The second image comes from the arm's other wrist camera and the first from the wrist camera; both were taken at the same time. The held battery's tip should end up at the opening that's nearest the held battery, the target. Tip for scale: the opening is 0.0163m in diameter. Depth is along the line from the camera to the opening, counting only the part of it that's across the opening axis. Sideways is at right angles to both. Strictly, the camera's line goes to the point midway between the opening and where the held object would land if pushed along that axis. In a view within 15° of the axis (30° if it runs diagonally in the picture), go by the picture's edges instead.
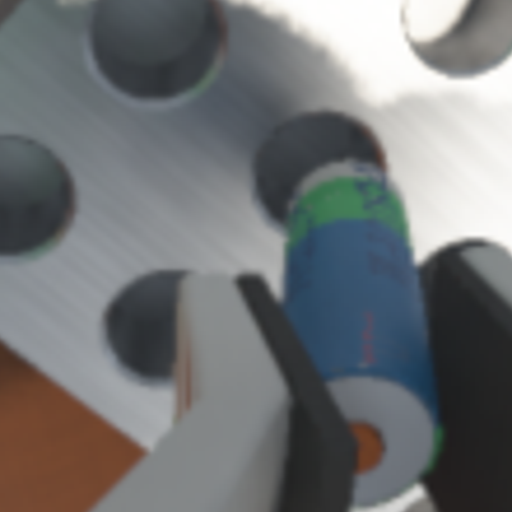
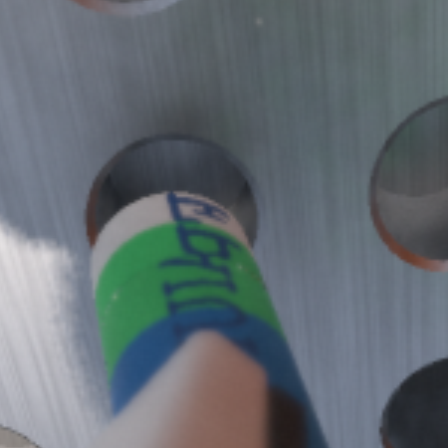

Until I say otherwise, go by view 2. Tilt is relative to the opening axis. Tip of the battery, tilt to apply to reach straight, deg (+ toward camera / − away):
-6°

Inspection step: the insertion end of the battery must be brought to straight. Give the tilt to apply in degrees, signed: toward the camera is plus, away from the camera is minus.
-6°

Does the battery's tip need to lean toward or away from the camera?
It needs to lean away from the camera.

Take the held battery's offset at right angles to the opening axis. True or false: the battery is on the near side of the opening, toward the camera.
True

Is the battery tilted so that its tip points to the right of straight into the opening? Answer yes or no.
no

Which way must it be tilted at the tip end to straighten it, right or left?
right

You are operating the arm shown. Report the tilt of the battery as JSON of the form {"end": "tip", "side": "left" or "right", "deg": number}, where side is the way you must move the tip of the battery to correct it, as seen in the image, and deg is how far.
{"end": "tip", "side": "right", "deg": 9}
